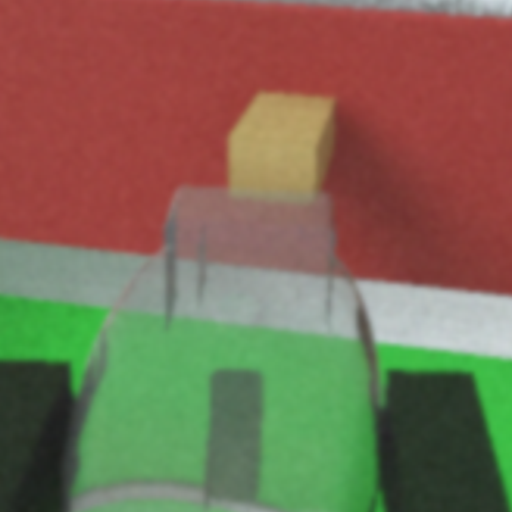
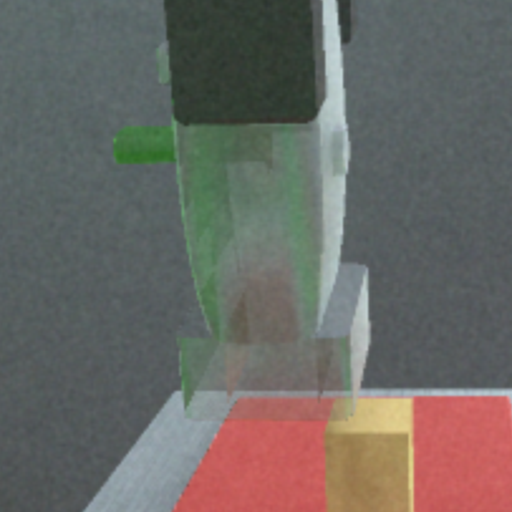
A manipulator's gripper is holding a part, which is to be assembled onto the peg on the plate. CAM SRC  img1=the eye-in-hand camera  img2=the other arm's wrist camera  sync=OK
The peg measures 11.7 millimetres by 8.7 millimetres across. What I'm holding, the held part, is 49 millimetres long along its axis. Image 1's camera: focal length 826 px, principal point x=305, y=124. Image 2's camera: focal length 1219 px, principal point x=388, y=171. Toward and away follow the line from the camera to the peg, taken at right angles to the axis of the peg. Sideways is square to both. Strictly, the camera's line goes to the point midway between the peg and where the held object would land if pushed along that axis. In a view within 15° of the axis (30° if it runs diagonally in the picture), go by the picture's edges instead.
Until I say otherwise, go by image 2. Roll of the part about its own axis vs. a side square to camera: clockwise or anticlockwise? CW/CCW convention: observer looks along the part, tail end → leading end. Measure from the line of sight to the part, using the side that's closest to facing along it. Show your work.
Across its leading end, its midline runs from x=203, y=377 to x=362, y=377
Square to the camera, that would run from x=202, y=383 to x=362, y=370
So it's rolled about 11° clockwise
Answer: clockwise
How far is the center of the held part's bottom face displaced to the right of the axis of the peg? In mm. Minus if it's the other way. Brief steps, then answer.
Leading end at x=282, y=377, peg at x=370, y=414
Gap along the axis ≈ 3.8 mm
Pushed straight on, it lands at x=283, y=410
Its miss has a component of 85.9 px to the left
Scale that way ≈ 9.15 px/mm
Offset = 85.9 / 9.15 = 9.4 mm
Answer: -9.4
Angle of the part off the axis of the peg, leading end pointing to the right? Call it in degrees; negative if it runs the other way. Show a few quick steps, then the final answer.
Leading end at x=282, y=377
20 mm back along its center line: x=271, y=203
If it were straight, that would be at x=277, y=197
The difference has a component of 4.4 px to the left
At about 9.41 px/mm, that's 4.4 / 9.41 = 0.5 mm
Its tail end leans asin(0.5 / 20) = 1° that way, so its leading end points to the right
Answer: 1
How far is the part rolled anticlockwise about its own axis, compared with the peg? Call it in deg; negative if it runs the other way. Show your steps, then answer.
Across its leading end, its midline runs from x=203, y=377 to x=362, y=377
Matched to the peg, that would run from x=203, y=378 to x=362, y=376
So it's rolled about 1° clockwise
Answer: -1
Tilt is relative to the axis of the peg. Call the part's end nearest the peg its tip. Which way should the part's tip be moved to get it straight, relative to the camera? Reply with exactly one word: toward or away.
toward
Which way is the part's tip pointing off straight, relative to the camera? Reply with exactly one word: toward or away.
away
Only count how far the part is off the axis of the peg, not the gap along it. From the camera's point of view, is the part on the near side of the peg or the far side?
The far side.
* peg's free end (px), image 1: x=271, y=171
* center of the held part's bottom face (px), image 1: x=253, y=247
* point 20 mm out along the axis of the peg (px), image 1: x=234, y=245
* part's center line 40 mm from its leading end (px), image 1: x=224, y=475
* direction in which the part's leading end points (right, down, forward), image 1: [0.01, -0.37, 0.93]
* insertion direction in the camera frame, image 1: [0.17, -0.36, 0.92]
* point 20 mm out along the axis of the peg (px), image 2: x=365, y=233
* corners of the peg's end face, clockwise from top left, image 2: x=335, y=398, x=412, y=398, x=408, y=432, x=324, y=433
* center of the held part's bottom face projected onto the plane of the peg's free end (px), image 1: x=259, y=233
